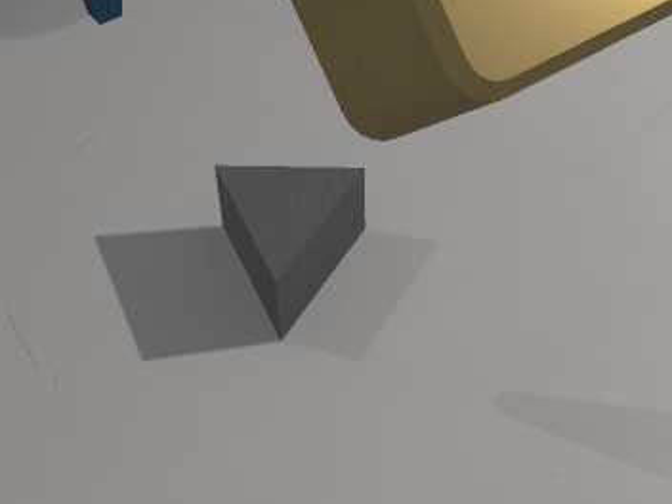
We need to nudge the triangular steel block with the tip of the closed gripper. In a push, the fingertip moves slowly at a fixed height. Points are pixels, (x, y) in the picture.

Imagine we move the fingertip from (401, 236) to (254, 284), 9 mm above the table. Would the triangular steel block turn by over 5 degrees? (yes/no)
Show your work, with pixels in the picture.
In the picture, it goes mostly left.
The center of mass is at (287, 233). Projected to the push's height, it's at (288, 242).
The push's line passes below the center of mass.
Pushing left, below the center of mass, turns it clockwise.
Answer: yes
